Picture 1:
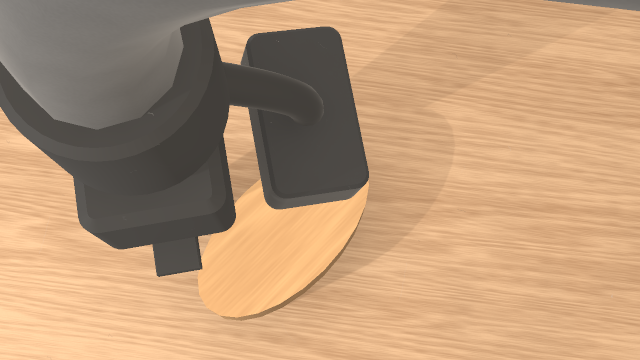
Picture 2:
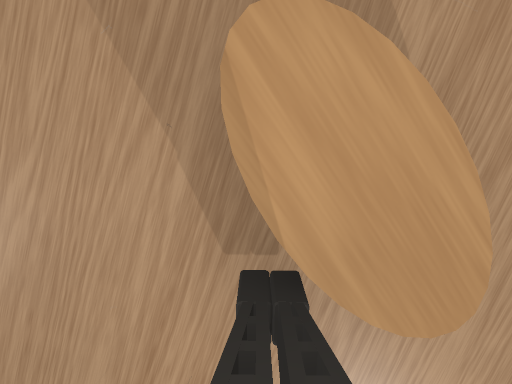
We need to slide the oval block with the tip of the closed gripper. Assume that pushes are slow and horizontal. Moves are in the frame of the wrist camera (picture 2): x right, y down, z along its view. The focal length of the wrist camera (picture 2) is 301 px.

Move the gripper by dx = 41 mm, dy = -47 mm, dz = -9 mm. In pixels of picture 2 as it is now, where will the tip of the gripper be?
(399, 151)

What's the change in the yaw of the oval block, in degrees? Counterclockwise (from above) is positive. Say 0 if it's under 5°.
43
